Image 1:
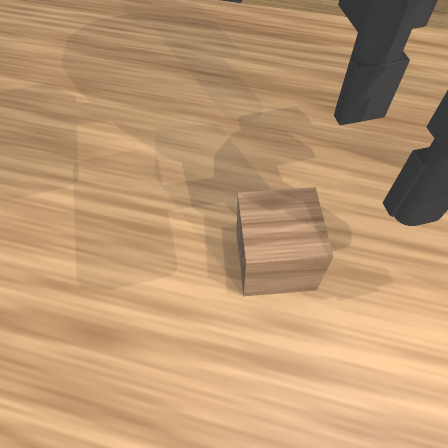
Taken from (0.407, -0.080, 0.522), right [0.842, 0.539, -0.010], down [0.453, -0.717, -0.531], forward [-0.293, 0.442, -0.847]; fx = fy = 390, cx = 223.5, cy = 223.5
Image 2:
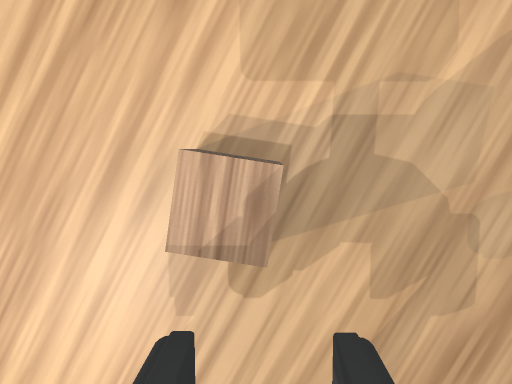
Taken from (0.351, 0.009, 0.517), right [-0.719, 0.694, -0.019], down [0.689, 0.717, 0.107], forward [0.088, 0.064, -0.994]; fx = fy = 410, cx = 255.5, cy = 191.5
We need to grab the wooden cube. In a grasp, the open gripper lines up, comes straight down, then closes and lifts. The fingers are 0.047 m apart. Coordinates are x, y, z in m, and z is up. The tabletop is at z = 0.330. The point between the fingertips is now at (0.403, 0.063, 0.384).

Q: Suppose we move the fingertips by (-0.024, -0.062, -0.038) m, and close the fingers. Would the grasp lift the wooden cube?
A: No.

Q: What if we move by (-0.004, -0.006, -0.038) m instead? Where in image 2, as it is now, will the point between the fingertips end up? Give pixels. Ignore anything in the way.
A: (260, 303)
